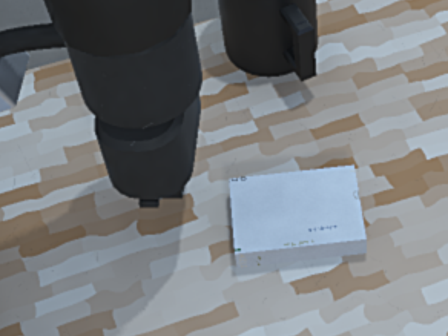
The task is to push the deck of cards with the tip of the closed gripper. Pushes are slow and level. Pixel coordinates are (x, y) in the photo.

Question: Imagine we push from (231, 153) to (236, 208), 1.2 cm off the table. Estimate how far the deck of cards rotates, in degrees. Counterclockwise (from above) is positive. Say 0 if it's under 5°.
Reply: 29
